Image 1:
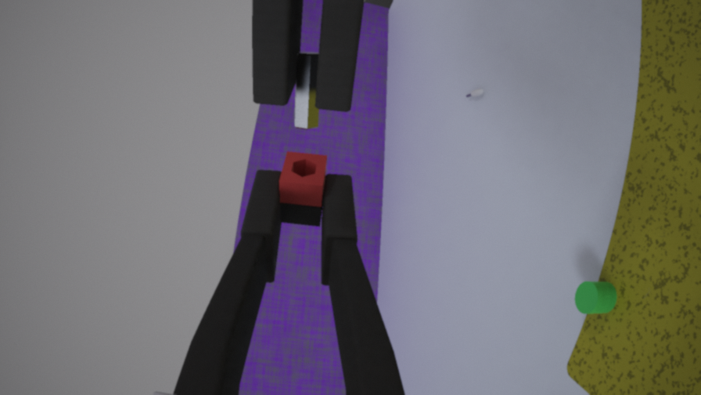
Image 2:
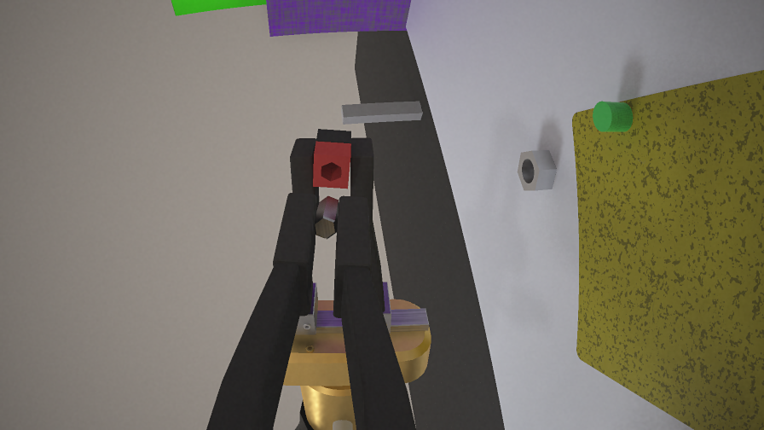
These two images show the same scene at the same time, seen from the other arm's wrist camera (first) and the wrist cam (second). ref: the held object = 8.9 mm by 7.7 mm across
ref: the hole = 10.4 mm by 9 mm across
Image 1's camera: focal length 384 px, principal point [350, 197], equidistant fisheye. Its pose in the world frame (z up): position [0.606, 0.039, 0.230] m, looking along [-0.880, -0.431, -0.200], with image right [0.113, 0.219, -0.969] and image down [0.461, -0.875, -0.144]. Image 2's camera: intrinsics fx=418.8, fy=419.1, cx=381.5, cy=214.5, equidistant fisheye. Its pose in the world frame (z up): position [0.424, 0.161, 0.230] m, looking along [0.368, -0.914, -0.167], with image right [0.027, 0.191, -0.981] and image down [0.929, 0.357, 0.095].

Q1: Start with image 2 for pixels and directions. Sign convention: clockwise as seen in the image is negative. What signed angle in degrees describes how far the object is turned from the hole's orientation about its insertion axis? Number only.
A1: 12

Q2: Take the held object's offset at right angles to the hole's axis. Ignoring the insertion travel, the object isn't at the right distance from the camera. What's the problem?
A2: It's too far from the camera.

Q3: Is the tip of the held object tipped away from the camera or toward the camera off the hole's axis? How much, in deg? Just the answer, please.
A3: away, 20°

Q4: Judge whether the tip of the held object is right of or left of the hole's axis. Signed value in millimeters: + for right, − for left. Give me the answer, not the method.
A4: 0.6
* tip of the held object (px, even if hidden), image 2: [329, 205]
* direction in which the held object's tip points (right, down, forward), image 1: [-0.08, 0.90, 0.43]
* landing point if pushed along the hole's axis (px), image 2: [332, 176]
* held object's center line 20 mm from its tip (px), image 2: [325, 223]
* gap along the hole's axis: 20.7 mm
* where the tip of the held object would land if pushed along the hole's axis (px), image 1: [304, 172]
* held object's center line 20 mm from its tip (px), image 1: [308, 67]
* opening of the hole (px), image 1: [304, 167]
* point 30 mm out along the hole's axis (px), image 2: [327, 216]
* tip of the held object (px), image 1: [306, 126]
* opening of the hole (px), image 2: [331, 171]
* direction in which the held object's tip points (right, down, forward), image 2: [-0.05, -0.34, 0.94]
